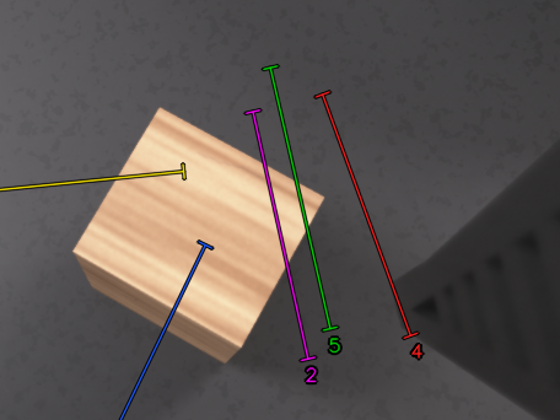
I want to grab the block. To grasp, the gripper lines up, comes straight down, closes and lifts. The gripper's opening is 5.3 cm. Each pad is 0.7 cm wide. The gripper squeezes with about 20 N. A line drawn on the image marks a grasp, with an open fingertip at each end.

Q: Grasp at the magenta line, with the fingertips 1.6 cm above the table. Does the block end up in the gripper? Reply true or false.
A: false
